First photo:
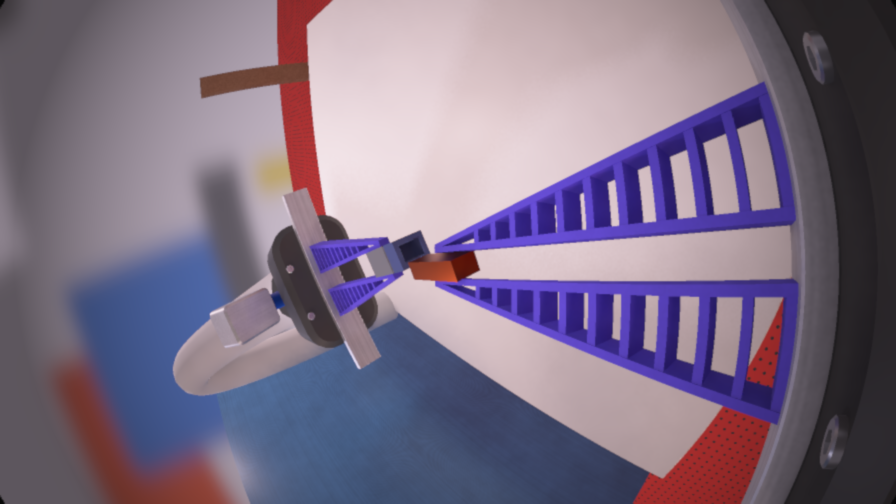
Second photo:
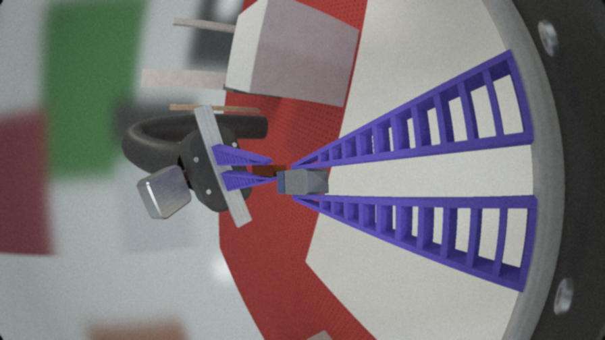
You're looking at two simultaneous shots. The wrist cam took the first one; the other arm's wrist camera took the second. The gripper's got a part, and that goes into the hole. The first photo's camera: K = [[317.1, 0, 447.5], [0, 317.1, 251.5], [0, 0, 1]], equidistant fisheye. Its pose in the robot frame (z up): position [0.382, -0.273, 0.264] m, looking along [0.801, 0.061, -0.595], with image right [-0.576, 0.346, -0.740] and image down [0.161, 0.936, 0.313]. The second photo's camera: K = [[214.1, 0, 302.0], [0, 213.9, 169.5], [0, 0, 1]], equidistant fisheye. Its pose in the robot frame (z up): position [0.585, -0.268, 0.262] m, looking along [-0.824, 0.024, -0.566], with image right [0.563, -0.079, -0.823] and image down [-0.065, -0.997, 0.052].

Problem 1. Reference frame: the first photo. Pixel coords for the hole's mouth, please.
(412, 249)

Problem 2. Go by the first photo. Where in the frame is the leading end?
(421, 266)

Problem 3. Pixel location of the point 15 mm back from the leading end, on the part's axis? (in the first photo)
(443, 266)

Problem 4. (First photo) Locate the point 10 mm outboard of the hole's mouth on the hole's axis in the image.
(426, 244)

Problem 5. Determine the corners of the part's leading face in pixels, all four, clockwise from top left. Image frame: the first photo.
(407, 262), (428, 253), (434, 270), (414, 279)

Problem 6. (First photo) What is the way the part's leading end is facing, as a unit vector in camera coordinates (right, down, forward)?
[-0.54, 0.05, 0.84]

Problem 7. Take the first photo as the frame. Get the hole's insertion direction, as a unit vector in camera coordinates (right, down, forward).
[-0.59, 0.17, 0.79]

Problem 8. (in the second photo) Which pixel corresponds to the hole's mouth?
(288, 182)

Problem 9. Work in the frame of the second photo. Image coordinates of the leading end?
(280, 170)

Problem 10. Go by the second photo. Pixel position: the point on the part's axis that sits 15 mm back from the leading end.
(266, 170)

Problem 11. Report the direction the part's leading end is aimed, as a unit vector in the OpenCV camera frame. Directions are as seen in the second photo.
[0.63, 0.02, -0.77]

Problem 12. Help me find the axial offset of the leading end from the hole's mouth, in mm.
4.7

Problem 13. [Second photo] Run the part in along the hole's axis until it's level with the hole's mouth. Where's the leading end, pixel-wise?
(284, 170)

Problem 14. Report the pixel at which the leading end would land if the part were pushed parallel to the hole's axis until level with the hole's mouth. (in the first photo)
(414, 268)

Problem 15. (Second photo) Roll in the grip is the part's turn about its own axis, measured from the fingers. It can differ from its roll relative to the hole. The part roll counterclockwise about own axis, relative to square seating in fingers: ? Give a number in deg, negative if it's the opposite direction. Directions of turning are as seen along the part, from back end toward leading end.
20

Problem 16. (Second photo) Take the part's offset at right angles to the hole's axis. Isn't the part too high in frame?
Yes

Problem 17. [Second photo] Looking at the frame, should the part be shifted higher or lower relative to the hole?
Lower

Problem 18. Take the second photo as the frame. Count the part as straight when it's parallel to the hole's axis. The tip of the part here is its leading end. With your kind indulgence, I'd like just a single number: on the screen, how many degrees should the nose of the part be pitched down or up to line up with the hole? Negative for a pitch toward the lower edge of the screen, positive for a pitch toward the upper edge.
+5°

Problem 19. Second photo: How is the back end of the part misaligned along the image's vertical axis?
Tilted up

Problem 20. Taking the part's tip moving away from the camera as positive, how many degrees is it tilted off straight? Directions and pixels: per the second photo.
6°

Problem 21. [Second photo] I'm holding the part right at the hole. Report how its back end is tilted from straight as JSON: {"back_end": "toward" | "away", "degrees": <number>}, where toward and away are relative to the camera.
{"back_end": "toward", "degrees": 6}

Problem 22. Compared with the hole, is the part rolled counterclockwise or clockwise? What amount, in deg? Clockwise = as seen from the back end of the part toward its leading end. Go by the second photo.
2 degrees clockwise

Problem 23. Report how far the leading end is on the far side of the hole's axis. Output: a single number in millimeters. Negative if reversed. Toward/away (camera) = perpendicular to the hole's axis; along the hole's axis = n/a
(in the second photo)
-1.9

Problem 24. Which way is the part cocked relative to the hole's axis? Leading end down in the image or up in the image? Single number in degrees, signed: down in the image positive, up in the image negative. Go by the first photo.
-6
